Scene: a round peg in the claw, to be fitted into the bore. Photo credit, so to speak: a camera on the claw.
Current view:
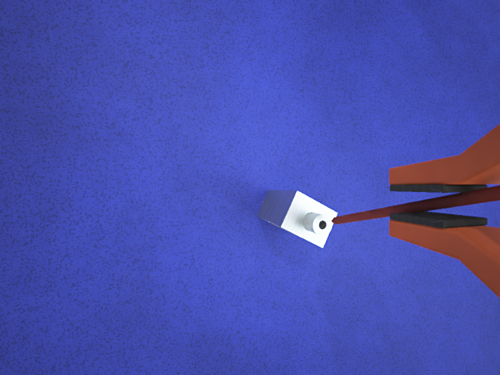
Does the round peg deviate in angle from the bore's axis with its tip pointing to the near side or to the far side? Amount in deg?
3.5° to the near side
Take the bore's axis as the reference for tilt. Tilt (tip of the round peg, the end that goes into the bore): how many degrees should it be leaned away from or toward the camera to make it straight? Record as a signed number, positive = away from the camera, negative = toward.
3.5°
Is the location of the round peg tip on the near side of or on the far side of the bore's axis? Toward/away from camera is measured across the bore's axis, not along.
far side
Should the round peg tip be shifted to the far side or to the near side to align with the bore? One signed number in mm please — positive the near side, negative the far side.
2.1
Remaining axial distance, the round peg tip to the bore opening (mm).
4.6 mm
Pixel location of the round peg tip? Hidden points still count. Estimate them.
(332, 221)
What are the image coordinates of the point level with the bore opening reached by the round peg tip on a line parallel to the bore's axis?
(327, 219)
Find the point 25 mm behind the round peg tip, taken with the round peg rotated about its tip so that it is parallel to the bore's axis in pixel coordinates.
(368, 230)
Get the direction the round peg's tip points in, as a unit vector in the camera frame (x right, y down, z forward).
[-0.39, 0.27, 0.88]
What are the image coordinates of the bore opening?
(322, 225)
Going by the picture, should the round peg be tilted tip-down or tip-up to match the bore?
tip-up
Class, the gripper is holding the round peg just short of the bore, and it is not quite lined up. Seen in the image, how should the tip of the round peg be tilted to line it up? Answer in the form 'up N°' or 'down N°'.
up 17.0°
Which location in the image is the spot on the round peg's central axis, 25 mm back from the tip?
(372, 214)
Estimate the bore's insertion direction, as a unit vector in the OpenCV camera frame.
[-0.27, 0.00, 0.96]
